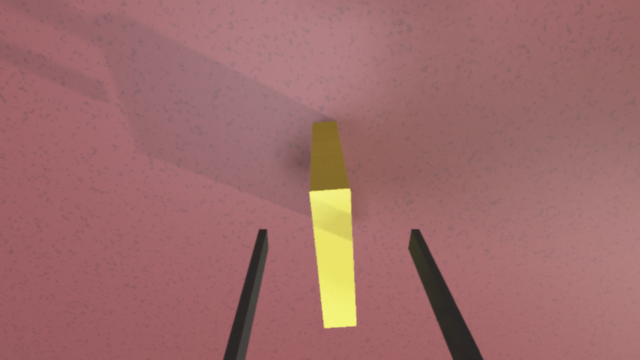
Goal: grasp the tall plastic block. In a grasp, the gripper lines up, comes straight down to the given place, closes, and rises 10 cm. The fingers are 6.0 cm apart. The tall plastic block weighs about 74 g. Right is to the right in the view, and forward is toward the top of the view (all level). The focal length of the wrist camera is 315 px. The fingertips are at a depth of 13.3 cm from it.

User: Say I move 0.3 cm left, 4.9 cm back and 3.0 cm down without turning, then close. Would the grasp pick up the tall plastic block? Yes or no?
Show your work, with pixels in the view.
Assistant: Open fingertips: (275, 275) and (379, 275)
Their height above the table: 4.2 cm
Way in: clear.
Between the pads: nothing. They close 0.4 cm to the side of it.
Answer: No

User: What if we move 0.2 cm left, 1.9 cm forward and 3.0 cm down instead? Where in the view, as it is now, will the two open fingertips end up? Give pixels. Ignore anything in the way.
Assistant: (269, 167) and (393, 168)

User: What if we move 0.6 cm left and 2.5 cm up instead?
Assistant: (239, 282) and (410, 282)

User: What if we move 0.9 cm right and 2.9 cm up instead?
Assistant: (281, 291) and (457, 291)

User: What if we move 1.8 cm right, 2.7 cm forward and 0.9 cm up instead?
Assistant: (310, 192) and (477, 192)
